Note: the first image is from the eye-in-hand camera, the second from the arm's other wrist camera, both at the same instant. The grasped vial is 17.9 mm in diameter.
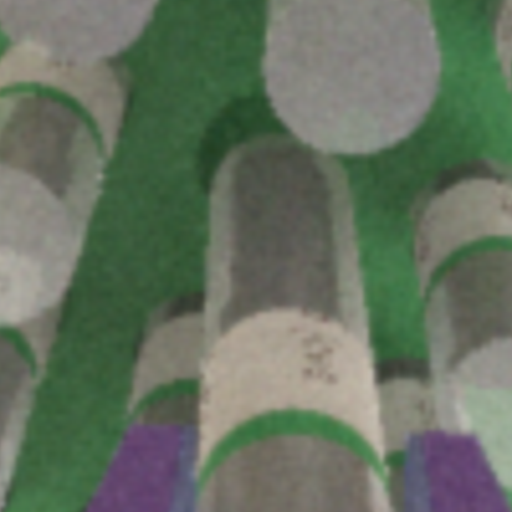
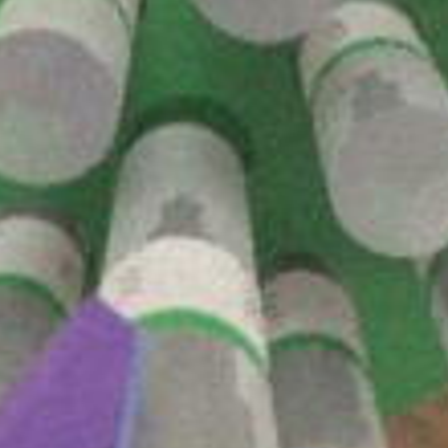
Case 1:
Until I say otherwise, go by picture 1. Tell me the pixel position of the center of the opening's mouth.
x=270, y=162
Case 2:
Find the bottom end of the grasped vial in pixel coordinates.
x=280, y=197
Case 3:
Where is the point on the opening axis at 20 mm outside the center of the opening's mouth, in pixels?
x=267, y=206
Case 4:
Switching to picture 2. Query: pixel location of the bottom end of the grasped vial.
x=181, y=183
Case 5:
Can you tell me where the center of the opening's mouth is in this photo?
x=190, y=158
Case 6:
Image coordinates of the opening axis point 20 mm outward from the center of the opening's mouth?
x=189, y=198
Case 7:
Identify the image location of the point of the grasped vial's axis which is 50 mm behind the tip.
x=179, y=290
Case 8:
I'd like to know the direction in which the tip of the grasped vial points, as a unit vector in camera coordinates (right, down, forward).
[-0.03, -0.26, 0.97]
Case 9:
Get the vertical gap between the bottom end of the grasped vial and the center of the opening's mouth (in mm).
16 mm
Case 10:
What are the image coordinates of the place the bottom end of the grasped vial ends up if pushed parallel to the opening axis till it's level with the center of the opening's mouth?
x=182, y=152
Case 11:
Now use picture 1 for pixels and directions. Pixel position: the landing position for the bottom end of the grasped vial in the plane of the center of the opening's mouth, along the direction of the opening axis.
x=282, y=162
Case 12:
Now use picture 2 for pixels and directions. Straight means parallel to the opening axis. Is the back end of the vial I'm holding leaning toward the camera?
Yes.
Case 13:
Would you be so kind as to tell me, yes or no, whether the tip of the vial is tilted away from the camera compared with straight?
Yes
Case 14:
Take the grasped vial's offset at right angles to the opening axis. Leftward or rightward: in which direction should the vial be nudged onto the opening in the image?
Rightward
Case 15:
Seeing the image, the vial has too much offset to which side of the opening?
The left
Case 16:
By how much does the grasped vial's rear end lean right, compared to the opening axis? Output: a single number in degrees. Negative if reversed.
0
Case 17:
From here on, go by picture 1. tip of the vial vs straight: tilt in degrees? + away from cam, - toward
-3°
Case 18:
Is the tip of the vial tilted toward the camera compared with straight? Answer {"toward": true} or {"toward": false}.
{"toward": true}
